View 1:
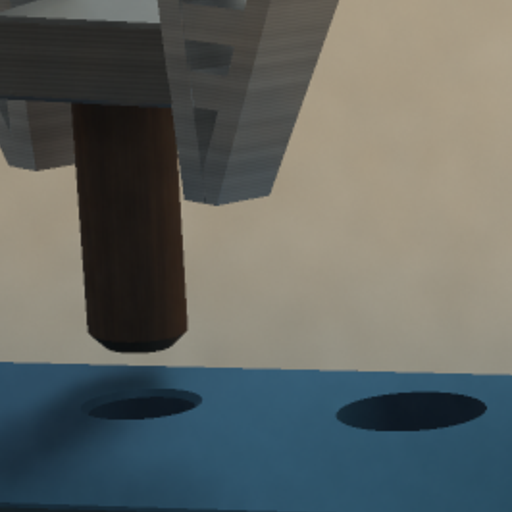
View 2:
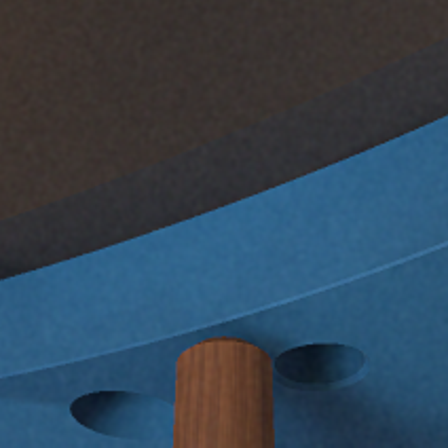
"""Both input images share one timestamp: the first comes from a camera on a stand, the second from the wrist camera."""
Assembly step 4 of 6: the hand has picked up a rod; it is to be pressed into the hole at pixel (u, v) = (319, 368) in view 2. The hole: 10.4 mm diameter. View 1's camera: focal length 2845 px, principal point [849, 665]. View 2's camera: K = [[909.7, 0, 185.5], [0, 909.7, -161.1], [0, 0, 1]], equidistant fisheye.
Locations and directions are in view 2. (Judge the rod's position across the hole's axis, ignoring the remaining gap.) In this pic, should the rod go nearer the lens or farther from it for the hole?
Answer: Farther
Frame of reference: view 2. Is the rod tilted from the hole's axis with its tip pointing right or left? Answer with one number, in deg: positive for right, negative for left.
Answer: -2
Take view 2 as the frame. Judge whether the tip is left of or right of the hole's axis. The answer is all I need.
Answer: Left
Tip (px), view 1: [138, 344]
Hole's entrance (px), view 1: [141, 403]
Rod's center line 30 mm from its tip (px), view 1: [119, 50]
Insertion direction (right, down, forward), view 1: [0.01, 0.94, 0.35]
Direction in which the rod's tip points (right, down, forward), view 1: [-0.02, 0.93, 0.36]
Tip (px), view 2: [224, 352]
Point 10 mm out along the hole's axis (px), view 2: [322, 443]
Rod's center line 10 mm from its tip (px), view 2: [223, 432]
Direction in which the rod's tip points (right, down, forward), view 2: [0.03, -0.44, 0.90]
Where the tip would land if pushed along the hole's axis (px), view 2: [225, 332]
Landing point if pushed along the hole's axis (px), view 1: [141, 370]
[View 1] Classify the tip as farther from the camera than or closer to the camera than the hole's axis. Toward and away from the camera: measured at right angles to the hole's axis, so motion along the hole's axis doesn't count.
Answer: Farther
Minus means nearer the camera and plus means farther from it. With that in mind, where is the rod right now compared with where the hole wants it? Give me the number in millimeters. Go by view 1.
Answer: +13.6 mm
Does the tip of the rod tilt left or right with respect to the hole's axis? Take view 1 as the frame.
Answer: Left
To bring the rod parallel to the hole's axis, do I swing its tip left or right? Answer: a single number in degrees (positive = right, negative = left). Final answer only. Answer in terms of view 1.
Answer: 2
